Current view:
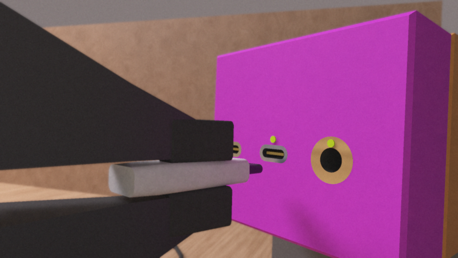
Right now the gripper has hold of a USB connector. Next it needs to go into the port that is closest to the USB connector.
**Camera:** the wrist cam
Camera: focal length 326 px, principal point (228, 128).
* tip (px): (251, 167)
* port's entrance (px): (273, 153)
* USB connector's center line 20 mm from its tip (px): (197, 172)
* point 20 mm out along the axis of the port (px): (220, 155)
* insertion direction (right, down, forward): [0.76, 0.03, 0.65]
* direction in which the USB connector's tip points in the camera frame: [0.69, 0.02, 0.72]
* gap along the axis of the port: 7.3 mm
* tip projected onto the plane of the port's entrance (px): (269, 166)
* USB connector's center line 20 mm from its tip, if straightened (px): (192, 171)
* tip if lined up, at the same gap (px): (255, 154)
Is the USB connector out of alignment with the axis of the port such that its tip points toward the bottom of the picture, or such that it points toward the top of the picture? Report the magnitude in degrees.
1° up
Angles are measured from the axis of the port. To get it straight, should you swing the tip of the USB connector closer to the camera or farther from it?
closer
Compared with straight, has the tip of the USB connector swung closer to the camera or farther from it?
farther
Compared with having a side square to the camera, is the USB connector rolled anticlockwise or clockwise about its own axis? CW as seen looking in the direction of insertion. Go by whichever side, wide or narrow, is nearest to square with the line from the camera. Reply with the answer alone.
clockwise
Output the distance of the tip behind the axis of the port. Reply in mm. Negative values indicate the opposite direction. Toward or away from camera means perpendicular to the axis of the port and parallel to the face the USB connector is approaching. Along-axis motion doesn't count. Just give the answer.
+1.9
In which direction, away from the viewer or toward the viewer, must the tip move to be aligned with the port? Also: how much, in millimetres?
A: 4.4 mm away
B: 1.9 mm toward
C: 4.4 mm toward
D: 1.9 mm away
B
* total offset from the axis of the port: 4.2 mm
